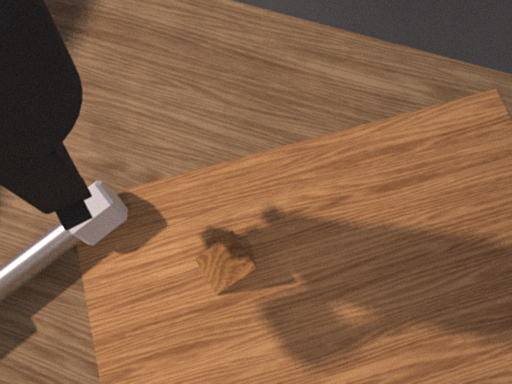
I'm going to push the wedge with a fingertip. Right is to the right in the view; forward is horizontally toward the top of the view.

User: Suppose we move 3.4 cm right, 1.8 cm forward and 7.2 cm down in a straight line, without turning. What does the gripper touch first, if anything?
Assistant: Nothing
